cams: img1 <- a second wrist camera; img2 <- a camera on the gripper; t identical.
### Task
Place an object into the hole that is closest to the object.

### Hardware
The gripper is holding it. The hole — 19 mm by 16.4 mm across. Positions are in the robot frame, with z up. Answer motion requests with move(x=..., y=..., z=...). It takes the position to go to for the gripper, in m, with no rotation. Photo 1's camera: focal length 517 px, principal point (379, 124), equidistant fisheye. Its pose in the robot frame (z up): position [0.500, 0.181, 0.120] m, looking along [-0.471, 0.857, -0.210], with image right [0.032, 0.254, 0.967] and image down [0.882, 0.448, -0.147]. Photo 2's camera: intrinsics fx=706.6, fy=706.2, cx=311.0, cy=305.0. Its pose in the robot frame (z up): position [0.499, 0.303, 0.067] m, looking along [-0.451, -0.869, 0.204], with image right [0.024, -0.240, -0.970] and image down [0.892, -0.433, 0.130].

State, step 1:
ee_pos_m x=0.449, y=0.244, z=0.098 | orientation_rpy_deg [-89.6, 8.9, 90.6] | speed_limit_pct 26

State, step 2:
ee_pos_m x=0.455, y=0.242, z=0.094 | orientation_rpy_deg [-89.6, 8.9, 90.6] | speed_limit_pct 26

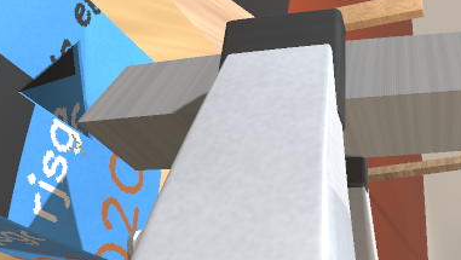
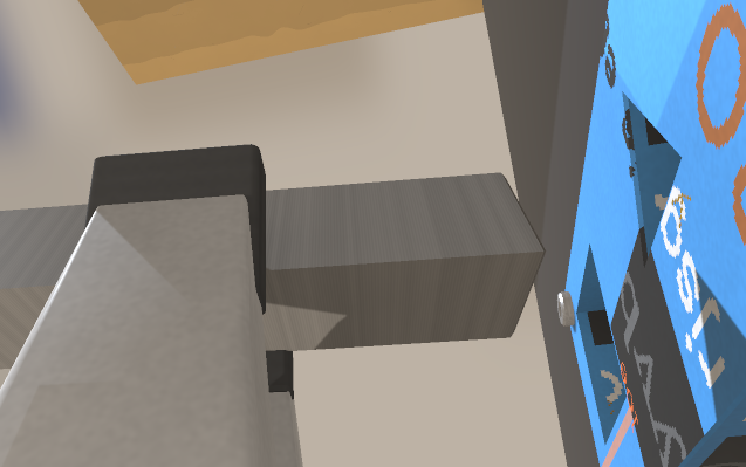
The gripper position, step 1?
x=0.449, y=0.244, z=0.098

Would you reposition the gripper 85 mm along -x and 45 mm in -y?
move(x=0.370, y=0.197, z=0.094)

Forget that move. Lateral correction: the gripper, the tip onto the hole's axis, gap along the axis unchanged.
move(x=0.447, y=0.241, z=0.094)

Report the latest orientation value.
[-89.6, 8.9, 90.6]
